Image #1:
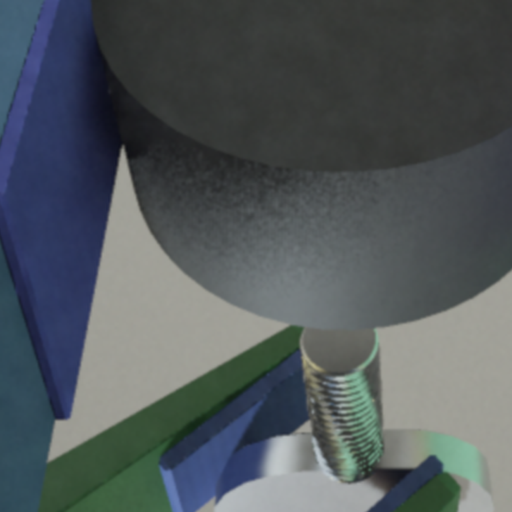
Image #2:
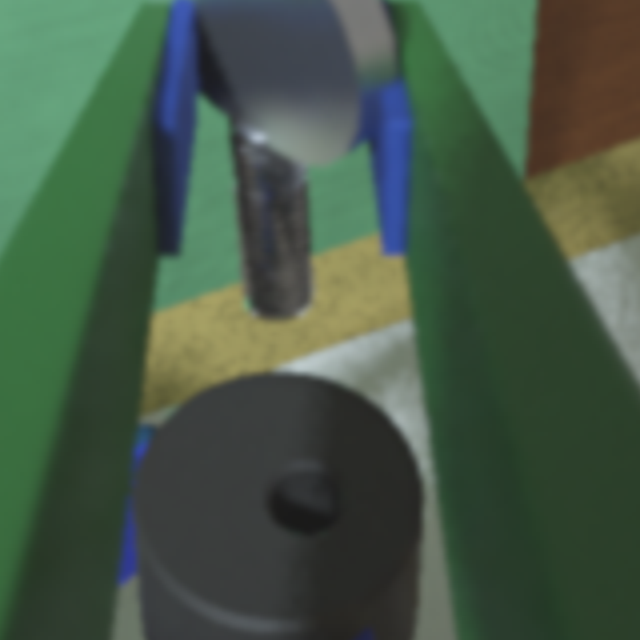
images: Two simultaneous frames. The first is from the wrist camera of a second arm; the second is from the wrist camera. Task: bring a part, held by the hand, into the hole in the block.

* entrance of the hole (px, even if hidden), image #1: x=302, y=135
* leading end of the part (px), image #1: x=339, y=339
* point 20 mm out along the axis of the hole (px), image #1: x=311, y=271
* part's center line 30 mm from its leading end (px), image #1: x=352, y=480
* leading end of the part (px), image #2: x=278, y=297
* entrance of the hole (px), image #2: x=306, y=496
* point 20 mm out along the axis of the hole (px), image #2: x=307, y=365
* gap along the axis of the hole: 29 mm
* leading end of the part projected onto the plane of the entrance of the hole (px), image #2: x=280, y=492
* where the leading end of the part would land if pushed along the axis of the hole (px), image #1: x=331, y=153

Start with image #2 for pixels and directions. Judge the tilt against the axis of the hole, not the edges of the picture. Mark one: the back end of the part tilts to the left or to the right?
left

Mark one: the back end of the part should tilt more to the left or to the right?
right

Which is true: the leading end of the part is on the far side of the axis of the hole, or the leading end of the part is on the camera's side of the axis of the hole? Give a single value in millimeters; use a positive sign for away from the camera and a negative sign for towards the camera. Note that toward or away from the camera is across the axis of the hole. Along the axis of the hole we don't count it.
0

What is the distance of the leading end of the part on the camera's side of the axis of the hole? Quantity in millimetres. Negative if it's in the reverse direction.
0

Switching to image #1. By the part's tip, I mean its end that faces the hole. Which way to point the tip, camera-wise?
Toward the camera.
